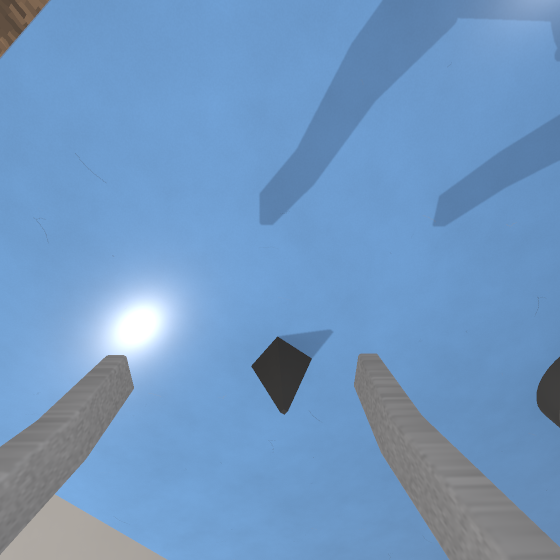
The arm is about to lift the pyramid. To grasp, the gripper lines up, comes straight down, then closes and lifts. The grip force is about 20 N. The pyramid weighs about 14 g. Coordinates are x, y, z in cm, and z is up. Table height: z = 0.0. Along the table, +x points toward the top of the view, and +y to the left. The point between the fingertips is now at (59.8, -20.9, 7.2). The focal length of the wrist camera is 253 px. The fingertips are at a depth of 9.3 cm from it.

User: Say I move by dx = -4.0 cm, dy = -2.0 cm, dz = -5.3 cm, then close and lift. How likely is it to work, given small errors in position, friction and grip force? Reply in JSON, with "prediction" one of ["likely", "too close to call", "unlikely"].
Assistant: {"prediction": "unlikely"}

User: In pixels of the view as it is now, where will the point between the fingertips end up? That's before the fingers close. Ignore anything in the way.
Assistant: (288, 363)

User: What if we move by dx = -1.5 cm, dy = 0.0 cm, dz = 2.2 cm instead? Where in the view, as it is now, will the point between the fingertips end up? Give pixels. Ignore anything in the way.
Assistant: (240, 458)

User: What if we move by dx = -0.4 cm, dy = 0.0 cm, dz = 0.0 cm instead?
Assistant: (245, 380)

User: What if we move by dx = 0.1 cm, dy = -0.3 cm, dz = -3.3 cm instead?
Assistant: (257, 323)
